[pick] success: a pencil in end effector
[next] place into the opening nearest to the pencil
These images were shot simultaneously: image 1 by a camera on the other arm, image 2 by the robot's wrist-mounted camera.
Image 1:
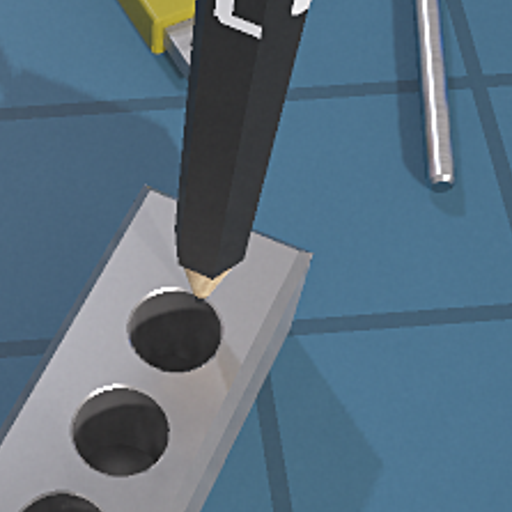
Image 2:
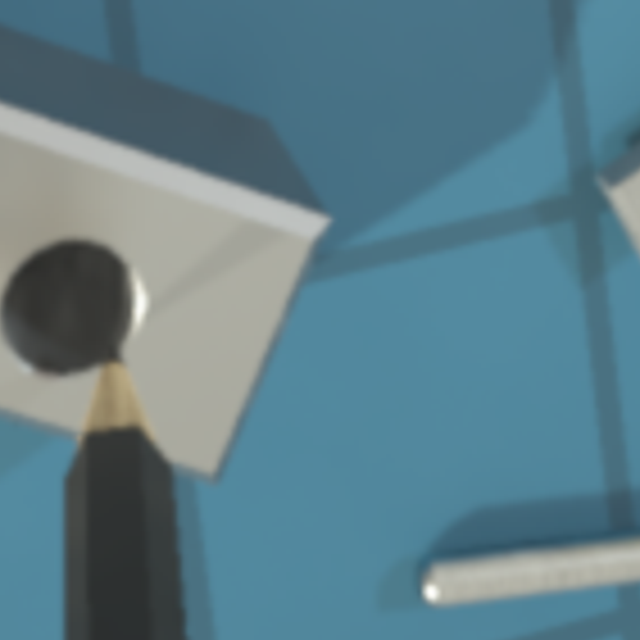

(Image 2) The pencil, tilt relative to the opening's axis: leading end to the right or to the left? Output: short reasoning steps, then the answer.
Leading end at (113, 349)
30 mm back along its center line: (120, 544)
If it were straight, that would be at (188, 544)
The difference has a component of 63.4 px to the left
At about 12.75 px/mm, that's 63.4 / 12.75 = 5.0 mm
Its tail end leans asin(5.0 / 30) = 10° that way, so its leading end points to the right
So: Right

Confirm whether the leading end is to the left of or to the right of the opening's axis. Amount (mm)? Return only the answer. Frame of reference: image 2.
Right, 2.4 mm

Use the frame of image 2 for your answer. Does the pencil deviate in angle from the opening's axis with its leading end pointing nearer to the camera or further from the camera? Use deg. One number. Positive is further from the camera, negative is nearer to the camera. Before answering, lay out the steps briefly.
Leading end at (113, 349)
30 mm back along its center line: (120, 544)
If it were straight, that would be at (188, 544)
The difference has a component of 25.2 px nearer to the camera
At about 11.55 px/mm, that's 25.2 / 11.55 = 2.2 mm
Its tail end leans asin(2.2 / 30) = 4° that way, so its leading end points further from the camera
So: +4

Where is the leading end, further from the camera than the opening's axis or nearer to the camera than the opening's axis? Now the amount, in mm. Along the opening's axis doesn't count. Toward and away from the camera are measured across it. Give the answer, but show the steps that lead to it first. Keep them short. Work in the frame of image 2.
Image 2: leading end at (113, 349), opening at (70, 309)
Image 1: leading end at (199, 300), opening at (175, 329)
Let g be the gap along the axis, d the offset away from image 2's camera, and s the offset to the right in image 2
s ≈ 2.4 mm
In image 2 it looks 4.6 mm out along the axis: 0.5 g + 0.87 d - 0.01 s = 4.6
In image 1 it looks 2.9 mm across the axis (right is positive): 0.91 d - 0.41 s = 2.9
Solving: g = 1.8 mm, d = 4.3 mm
So: Further, 4.3 mm
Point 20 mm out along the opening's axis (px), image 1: (184, 251)
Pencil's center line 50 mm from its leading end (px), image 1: (229, 124)
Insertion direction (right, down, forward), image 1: [0.00, 0.42, 0.91]
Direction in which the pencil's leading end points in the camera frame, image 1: [0.02, 0.25, 0.97]
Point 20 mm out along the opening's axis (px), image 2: (113, 428)
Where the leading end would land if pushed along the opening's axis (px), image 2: (109, 338)
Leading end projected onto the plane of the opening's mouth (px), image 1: (198, 307)
